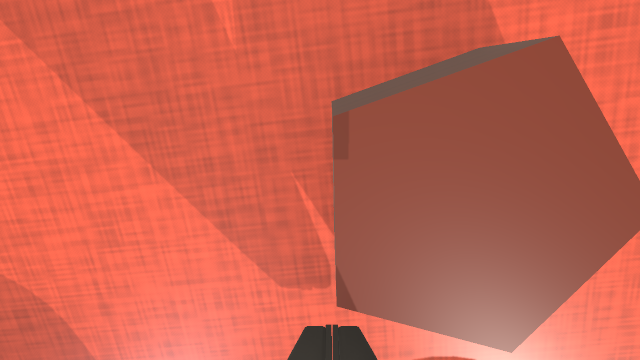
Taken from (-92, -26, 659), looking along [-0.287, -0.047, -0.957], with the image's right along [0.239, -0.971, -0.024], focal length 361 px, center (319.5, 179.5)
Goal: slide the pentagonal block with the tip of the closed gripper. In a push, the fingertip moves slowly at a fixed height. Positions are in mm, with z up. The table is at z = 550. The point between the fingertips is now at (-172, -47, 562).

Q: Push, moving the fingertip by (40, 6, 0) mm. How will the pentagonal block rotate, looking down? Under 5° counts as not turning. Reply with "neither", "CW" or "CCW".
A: CW

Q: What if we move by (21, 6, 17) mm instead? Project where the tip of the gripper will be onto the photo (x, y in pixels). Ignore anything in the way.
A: (329, 311)

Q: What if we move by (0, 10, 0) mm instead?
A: (301, 329)
